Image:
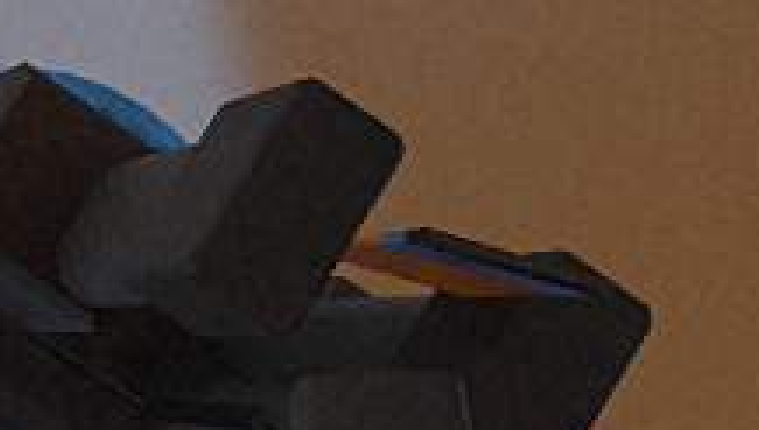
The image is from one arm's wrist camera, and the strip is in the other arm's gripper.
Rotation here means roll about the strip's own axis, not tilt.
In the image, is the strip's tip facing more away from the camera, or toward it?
Toward

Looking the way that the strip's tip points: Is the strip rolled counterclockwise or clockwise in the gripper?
Clockwise
